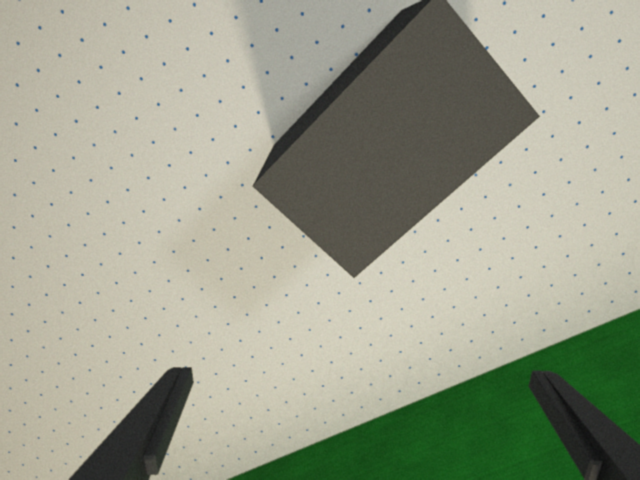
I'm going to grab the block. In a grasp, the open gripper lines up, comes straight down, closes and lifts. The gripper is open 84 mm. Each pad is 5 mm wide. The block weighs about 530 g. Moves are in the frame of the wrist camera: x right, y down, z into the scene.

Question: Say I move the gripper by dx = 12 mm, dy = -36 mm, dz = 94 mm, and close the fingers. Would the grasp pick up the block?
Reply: No

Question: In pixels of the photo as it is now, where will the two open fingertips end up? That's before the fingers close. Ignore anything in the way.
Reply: [276, 234] and [461, 235]

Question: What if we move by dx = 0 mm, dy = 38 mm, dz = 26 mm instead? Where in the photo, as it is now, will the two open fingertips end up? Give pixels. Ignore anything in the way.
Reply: [216, 474] and [490, 477]

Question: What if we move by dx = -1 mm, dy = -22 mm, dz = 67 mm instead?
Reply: [237, 270] and [449, 272]

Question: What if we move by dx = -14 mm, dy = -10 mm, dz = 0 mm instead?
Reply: [136, 335] and [472, 339]

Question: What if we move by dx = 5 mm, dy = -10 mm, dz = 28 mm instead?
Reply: [234, 315] and [504, 318]

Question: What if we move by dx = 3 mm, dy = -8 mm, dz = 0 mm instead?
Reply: [205, 342] and [541, 345]

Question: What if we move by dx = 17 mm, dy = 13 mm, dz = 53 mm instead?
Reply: [278, 367] and [508, 370]

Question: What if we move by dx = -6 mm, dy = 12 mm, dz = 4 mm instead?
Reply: [175, 415] and [499, 419]
